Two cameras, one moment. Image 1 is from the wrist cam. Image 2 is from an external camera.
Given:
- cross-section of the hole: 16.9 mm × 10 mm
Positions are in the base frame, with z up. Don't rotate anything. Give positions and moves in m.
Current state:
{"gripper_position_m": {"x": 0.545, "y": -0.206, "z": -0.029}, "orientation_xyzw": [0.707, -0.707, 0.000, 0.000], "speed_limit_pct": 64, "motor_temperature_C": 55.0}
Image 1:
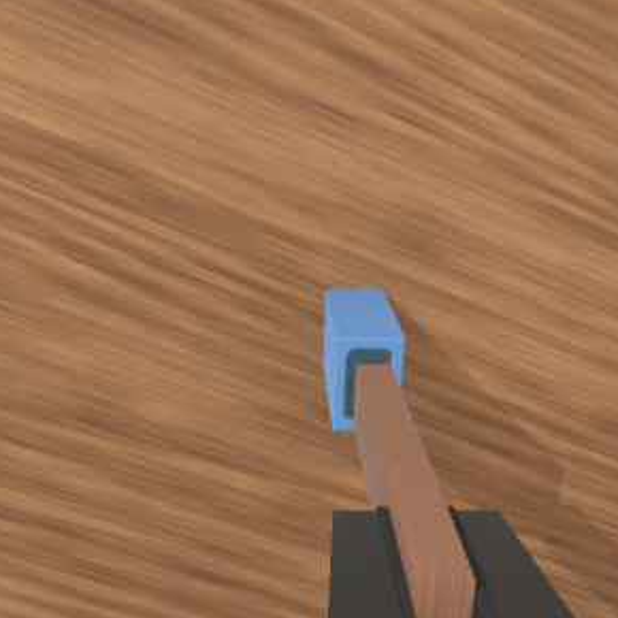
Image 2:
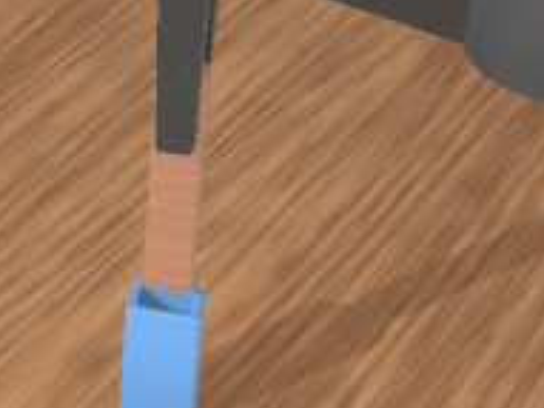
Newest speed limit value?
64%

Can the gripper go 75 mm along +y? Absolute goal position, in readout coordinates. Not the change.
{"x": 0.545, "y": -0.131, "z": -0.029}
